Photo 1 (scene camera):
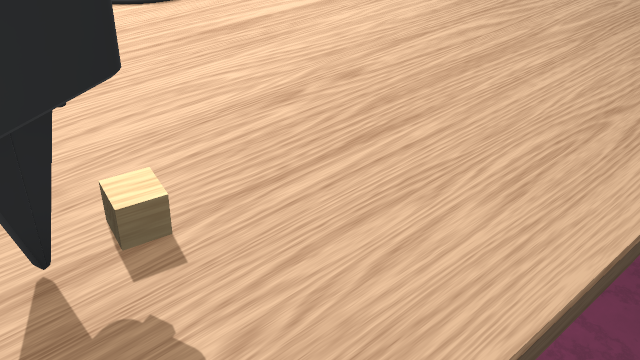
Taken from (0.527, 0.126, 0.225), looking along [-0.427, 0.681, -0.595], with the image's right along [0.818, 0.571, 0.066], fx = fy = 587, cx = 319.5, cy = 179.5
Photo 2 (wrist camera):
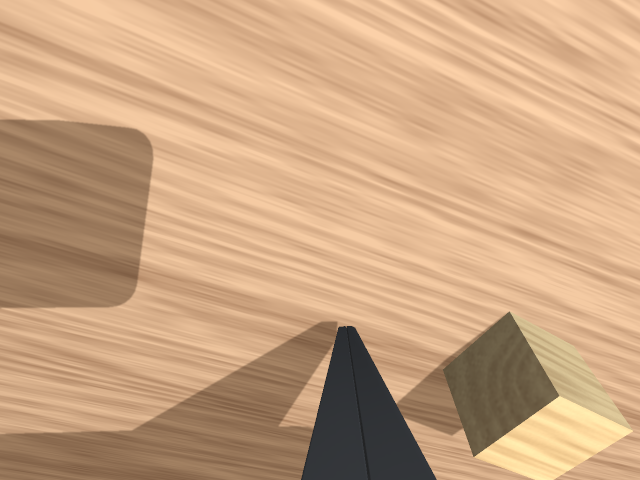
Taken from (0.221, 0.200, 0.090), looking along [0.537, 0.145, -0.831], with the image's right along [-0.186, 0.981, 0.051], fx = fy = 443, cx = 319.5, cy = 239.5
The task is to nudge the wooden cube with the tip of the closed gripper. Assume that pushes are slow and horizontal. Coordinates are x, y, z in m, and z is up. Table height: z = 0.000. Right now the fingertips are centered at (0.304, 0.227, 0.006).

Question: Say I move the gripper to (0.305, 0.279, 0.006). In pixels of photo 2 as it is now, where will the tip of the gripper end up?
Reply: (524, 352)

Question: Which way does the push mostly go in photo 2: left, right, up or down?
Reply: right

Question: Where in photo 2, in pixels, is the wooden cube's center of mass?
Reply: (527, 397)

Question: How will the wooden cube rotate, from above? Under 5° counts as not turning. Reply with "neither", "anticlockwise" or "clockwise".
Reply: clockwise
